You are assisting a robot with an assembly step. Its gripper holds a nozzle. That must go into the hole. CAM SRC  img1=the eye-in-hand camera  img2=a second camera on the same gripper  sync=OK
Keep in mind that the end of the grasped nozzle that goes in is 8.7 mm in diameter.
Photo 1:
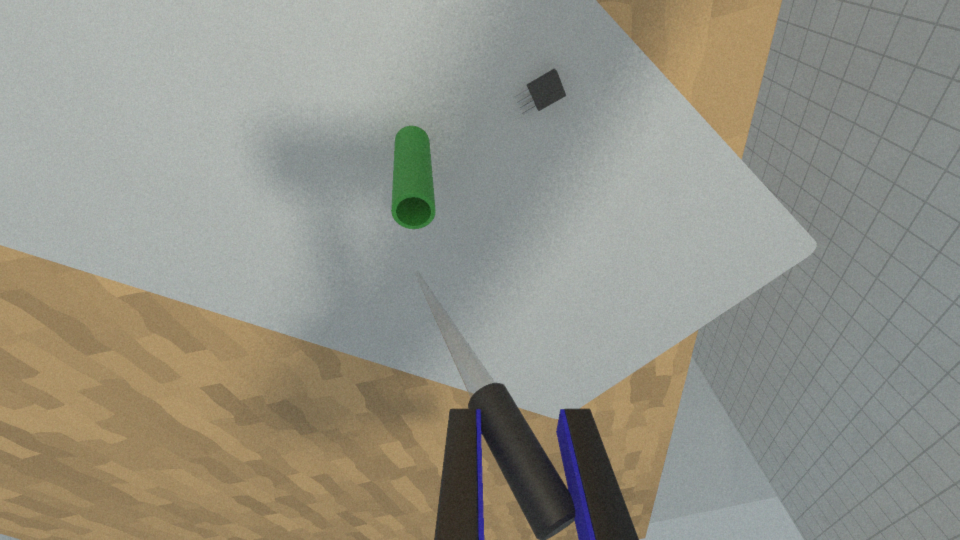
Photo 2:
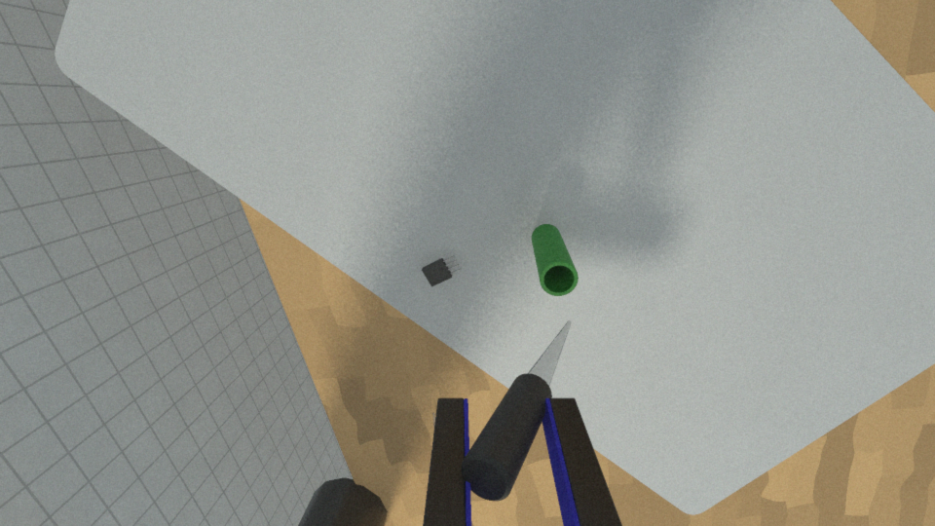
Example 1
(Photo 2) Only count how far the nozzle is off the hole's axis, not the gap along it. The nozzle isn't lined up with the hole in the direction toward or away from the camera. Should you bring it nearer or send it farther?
Nearer
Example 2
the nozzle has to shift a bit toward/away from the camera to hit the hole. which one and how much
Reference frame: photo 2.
toward, 1.3 mm
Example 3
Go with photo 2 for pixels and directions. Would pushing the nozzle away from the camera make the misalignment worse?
Yes
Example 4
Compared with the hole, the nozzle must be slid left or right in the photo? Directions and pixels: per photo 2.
Right
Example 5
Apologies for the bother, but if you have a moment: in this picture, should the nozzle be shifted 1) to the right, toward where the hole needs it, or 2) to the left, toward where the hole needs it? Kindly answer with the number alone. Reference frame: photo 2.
1
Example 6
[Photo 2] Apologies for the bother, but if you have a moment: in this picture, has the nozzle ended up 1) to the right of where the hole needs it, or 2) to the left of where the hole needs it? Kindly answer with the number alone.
2
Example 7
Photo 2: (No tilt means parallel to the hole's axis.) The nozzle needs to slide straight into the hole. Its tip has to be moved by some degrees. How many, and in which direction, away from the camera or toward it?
11 degrees, toward the camera.
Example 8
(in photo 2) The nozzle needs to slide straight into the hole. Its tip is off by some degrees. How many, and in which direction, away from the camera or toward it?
11 degrees, away from the camera.
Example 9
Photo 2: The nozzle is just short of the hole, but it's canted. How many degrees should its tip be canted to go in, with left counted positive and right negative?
+17°
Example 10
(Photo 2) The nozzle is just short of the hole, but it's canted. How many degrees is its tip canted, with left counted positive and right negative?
-17°
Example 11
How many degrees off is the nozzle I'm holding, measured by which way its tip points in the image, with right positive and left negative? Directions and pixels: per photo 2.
17°
